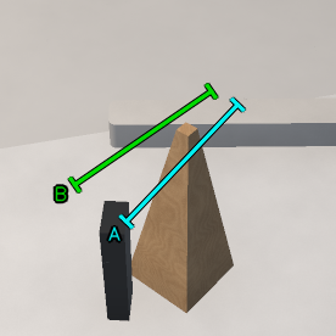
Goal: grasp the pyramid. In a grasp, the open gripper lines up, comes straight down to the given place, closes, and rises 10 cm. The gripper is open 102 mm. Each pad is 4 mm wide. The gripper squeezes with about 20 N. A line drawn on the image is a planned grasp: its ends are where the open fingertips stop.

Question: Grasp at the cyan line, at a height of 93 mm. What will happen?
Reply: It's held firmly, and lifts cleanly.
